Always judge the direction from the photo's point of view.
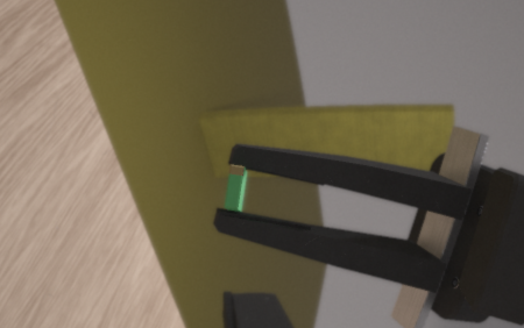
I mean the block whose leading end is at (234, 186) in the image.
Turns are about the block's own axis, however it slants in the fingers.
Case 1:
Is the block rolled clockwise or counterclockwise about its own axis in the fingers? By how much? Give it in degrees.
7° counterclockwise
